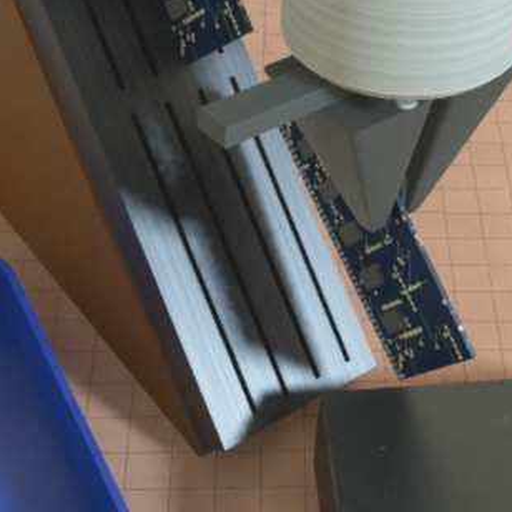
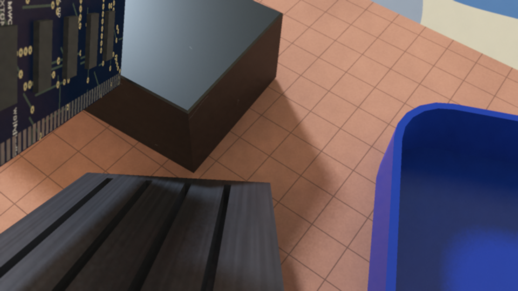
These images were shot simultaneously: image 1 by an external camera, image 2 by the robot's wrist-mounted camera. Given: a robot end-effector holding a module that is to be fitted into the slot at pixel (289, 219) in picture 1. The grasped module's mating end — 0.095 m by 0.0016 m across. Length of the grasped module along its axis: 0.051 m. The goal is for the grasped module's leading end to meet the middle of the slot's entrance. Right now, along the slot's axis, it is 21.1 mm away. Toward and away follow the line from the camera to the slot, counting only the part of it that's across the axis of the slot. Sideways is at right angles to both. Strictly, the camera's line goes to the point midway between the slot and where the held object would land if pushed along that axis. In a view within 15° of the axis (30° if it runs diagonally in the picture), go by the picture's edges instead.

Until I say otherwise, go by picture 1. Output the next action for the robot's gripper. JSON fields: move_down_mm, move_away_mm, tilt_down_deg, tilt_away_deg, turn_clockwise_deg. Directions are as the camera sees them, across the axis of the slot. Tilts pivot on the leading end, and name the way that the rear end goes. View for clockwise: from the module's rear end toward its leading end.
{"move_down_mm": -7.7, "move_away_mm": -1.4, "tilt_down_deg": 6, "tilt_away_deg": 6, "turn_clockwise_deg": 0}
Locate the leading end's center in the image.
(331, 234)
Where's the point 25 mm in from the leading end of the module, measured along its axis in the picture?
(362, 217)
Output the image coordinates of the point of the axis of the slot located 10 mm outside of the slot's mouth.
(304, 215)
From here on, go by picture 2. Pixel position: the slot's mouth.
(44, 234)
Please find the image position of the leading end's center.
(57, 125)
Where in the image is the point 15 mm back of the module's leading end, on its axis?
(59, 53)
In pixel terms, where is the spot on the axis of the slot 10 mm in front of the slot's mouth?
(43, 186)
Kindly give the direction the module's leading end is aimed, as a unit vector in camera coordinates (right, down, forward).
[-0.14, 0.95, 0.29]
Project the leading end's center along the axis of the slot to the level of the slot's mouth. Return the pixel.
(58, 222)
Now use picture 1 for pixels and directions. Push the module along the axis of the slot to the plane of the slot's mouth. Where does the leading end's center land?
(299, 242)
